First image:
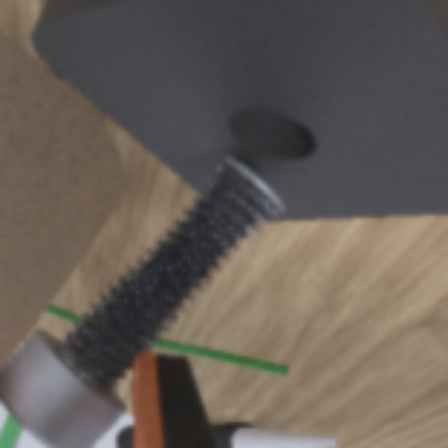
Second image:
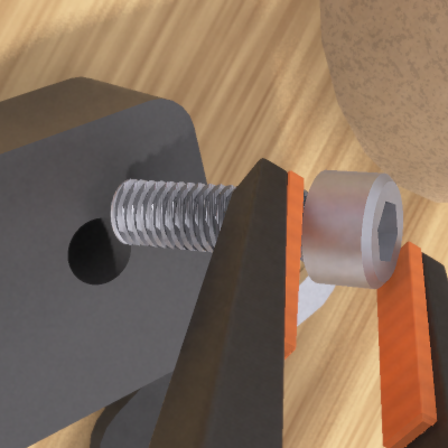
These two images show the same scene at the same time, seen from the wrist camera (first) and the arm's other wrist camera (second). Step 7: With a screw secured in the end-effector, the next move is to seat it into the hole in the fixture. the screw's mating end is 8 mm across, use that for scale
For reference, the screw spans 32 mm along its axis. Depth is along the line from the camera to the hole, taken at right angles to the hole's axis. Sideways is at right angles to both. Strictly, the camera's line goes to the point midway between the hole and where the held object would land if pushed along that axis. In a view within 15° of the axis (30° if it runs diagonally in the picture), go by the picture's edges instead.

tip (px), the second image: (127,211)
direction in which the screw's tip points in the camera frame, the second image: [-0.93, -0.10, 0.36]
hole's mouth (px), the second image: (100,251)
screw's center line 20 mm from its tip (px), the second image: (282,223)
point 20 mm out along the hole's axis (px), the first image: (196,334)
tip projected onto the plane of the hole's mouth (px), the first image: (263,162)
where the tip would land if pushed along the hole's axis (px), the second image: (120,208)
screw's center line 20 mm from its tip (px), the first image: (115,334)
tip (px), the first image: (257,180)
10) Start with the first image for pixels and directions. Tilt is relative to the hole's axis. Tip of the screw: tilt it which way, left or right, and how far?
23° to the left
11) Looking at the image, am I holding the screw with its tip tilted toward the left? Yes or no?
No
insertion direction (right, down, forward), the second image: [-0.63, -0.29, 0.72]
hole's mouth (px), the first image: (272,135)
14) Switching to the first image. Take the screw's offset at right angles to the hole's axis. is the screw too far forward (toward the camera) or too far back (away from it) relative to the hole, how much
too far back, 6 mm
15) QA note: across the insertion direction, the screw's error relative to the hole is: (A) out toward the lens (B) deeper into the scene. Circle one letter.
B
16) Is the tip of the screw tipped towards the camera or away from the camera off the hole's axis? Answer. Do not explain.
towards
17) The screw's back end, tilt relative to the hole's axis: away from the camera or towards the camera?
away
